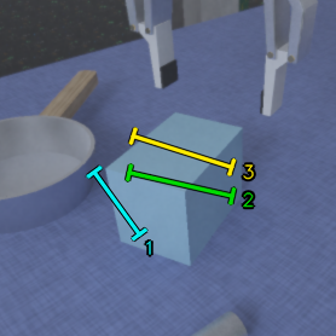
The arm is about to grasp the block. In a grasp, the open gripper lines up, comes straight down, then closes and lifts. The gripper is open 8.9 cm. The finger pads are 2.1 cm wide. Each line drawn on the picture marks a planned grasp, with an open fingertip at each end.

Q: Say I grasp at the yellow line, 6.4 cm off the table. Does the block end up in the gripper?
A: Yes.
